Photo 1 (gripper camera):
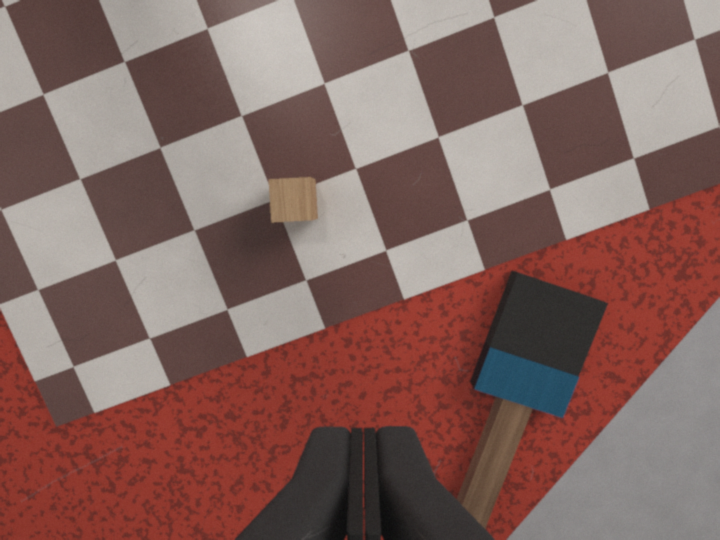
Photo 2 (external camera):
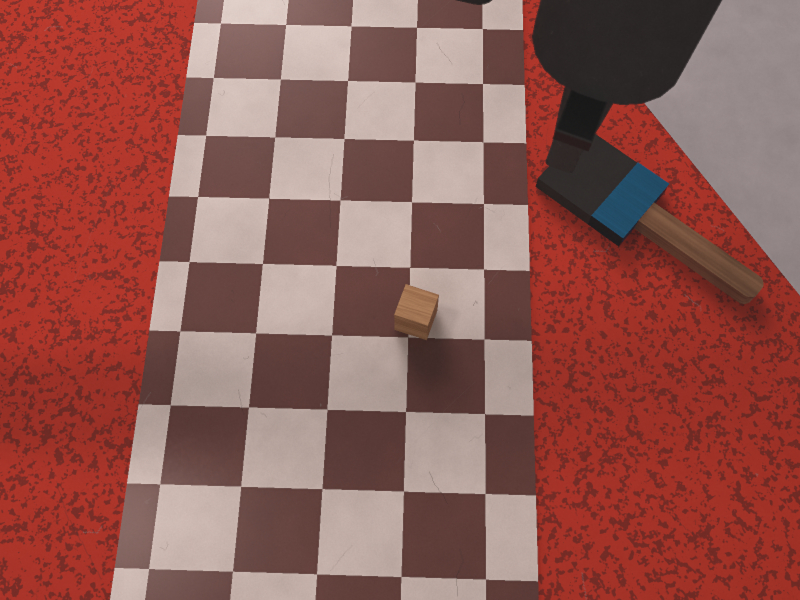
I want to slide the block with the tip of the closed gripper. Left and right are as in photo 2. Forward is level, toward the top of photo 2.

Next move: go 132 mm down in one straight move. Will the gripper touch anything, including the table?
No
